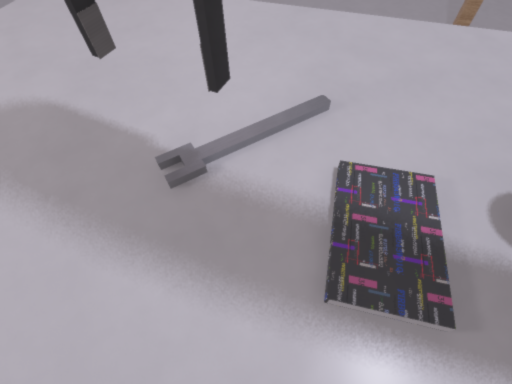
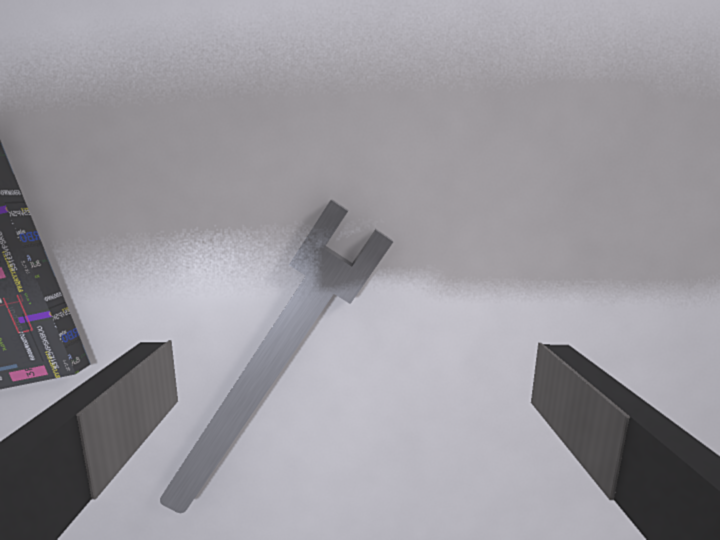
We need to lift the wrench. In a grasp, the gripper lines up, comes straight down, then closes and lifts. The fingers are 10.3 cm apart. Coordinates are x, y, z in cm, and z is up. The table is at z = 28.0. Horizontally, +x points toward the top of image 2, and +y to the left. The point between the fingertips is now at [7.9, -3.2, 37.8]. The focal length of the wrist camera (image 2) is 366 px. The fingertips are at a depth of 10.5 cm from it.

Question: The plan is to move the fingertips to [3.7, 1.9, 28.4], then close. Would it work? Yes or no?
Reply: Yes
